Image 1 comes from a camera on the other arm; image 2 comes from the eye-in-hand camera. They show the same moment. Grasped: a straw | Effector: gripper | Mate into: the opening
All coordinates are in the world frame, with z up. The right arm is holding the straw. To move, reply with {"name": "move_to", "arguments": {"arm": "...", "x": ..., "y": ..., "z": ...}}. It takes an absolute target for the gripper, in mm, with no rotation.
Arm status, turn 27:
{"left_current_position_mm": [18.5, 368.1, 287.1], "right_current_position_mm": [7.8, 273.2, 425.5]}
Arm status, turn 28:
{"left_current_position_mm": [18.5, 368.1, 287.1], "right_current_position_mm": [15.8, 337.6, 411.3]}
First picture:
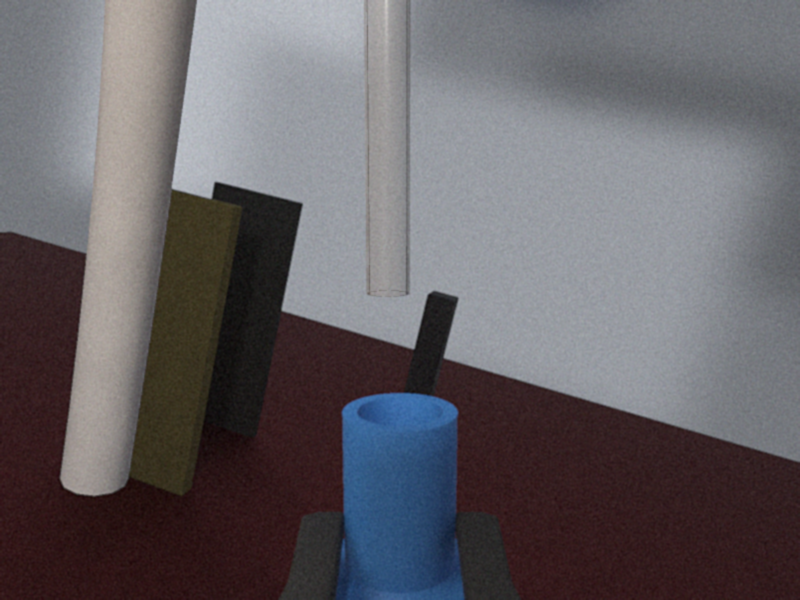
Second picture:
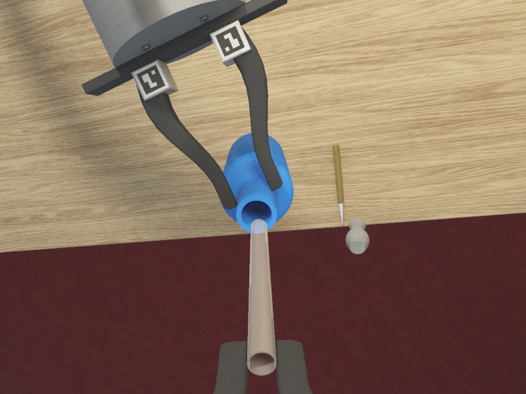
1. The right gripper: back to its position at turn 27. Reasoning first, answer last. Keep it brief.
Now at [15.8, 337.6, 411.3]
Move by [-8.0, -64.4, 14.2]
x: 15.8 - 8.0 = 7.8
y: 337.6 - 64.4 = 273.2
z: 411.3 + 14.2 = 425.5
Answer: {"name": "move_to", "arguments": {"arm": "right", "x": 7.8, "y": 273.2, "z": 425.5}}
